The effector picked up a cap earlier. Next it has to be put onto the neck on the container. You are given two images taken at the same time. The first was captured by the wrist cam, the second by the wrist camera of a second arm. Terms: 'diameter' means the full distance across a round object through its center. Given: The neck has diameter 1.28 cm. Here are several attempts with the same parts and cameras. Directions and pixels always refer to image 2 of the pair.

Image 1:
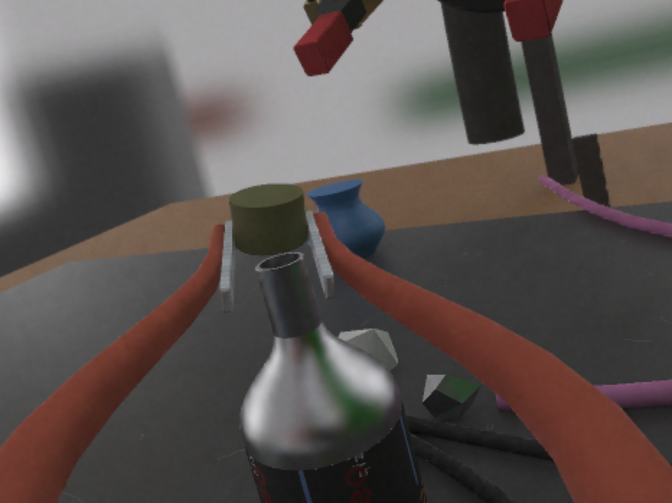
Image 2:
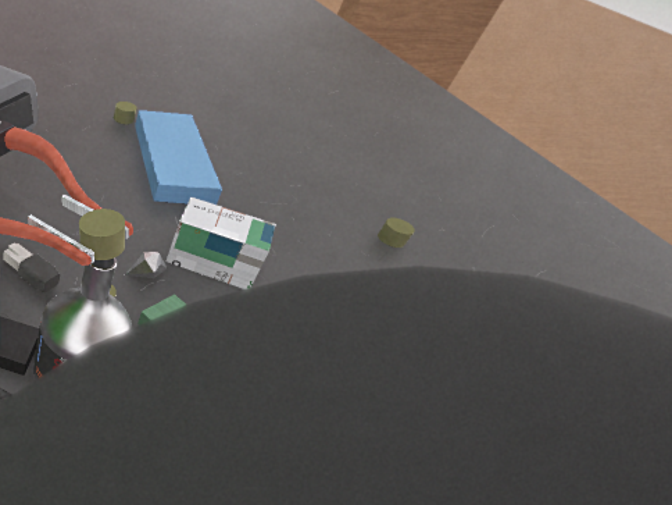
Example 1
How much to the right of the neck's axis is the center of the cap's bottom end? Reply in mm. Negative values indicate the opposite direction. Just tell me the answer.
-0.9
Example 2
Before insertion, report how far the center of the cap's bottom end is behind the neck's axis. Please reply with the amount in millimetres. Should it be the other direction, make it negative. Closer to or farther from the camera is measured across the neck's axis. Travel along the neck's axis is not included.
1.3
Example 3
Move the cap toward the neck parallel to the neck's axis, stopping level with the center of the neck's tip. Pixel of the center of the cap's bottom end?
(100, 257)

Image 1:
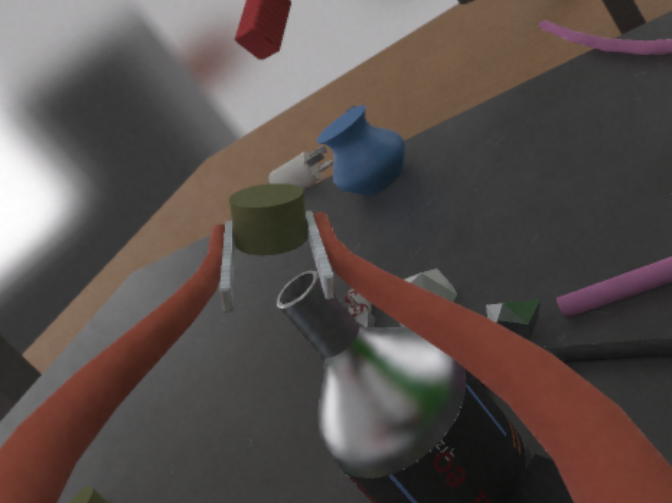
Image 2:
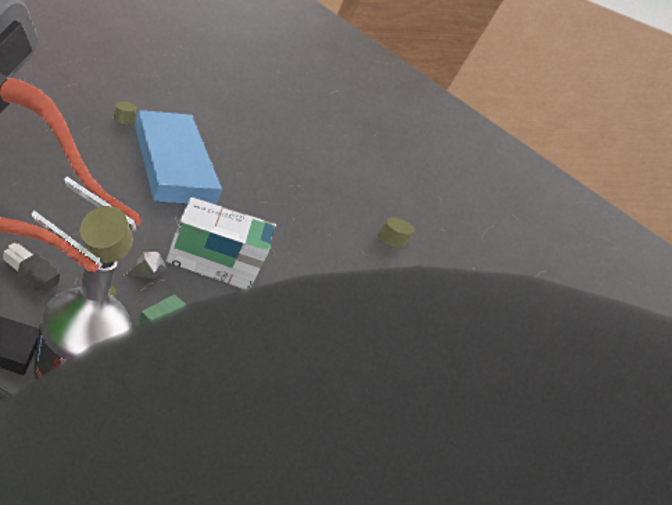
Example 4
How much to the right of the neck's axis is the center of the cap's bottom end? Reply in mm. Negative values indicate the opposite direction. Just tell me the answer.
1.6
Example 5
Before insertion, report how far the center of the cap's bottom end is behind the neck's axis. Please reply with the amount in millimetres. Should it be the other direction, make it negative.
-3.7
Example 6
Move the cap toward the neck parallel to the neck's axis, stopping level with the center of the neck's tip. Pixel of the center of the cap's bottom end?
(104, 266)
